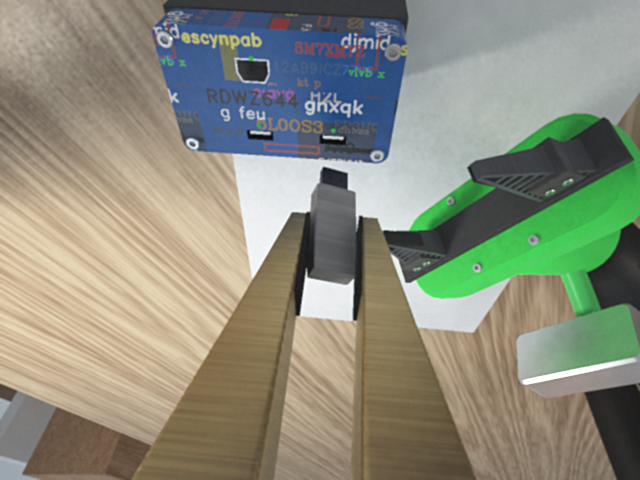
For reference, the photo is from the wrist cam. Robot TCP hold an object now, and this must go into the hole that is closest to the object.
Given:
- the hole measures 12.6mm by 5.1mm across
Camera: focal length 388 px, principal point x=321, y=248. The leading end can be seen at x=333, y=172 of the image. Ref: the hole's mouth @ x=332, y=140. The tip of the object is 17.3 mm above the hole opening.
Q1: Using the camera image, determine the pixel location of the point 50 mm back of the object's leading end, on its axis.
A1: x=331, y=270
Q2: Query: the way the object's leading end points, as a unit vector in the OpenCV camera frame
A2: [0.04, -0.86, 0.50]
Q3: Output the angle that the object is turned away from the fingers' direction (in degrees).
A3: 11°
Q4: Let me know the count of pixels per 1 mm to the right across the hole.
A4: 2.1
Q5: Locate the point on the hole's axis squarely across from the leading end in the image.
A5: x=330, y=162
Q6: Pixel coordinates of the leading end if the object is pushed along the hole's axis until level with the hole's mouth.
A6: x=336, y=149
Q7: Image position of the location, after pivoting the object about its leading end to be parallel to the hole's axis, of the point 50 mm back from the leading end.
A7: x=325, y=256
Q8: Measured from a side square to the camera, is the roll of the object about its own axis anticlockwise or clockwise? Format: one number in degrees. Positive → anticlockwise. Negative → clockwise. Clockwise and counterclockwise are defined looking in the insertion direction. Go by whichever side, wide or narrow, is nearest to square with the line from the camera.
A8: -20
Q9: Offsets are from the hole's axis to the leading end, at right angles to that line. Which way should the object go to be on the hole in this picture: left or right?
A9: left
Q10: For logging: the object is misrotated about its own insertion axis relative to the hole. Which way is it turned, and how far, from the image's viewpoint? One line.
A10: clockwise 19 degrees
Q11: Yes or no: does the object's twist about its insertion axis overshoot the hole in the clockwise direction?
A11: Yes
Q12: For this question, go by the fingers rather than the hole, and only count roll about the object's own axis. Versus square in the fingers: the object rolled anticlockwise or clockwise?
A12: clockwise
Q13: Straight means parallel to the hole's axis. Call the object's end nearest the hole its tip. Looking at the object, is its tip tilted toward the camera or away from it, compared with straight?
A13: toward
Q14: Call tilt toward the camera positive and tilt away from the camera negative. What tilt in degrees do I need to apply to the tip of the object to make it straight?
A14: -11°
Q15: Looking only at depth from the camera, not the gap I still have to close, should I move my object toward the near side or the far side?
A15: Toward the near side.
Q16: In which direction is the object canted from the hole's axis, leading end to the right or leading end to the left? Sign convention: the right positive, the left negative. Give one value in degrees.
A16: -3
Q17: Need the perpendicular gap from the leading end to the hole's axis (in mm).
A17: 6 mm
